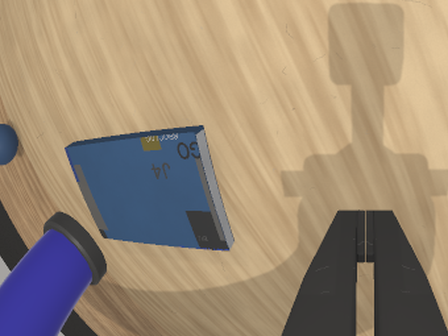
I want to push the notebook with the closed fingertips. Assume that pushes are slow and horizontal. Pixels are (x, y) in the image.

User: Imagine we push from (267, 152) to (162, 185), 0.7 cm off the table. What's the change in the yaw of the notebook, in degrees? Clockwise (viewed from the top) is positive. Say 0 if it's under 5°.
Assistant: 0

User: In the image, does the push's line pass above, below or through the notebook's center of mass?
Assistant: Through it

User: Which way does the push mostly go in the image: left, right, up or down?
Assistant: left
